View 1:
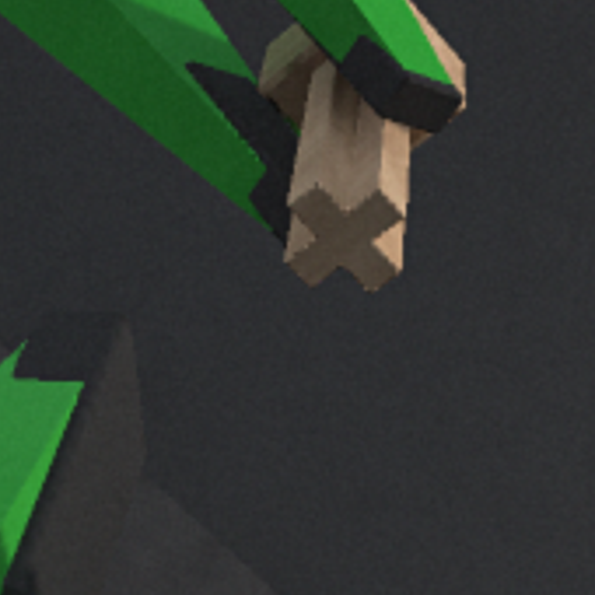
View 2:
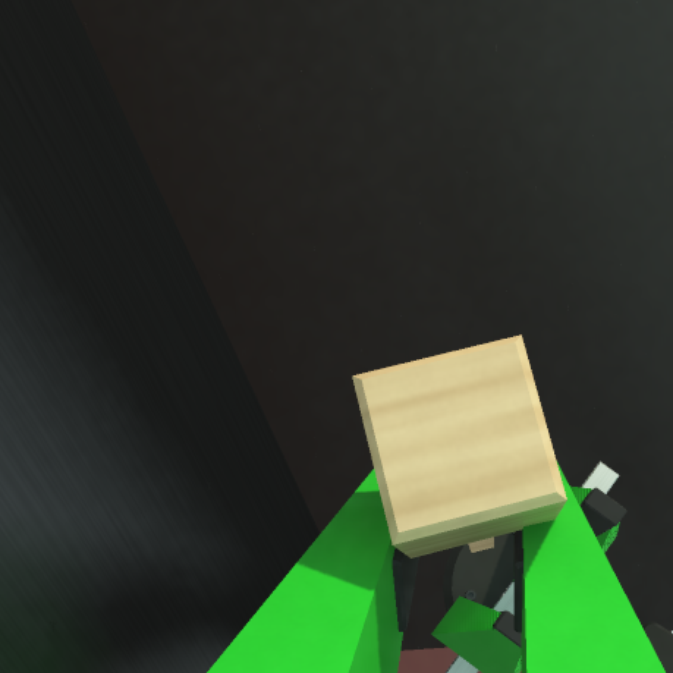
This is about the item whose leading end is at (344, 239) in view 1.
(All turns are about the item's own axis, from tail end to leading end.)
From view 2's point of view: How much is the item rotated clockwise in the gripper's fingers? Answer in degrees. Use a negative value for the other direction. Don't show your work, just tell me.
-15
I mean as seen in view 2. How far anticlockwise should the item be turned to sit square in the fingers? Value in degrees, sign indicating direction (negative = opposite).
-15
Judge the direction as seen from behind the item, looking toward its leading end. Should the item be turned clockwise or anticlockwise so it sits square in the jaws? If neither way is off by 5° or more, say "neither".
clockwise
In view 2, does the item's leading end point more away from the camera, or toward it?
away
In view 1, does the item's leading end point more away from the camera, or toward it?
toward
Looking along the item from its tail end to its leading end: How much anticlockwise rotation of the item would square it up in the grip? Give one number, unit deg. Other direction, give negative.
-15
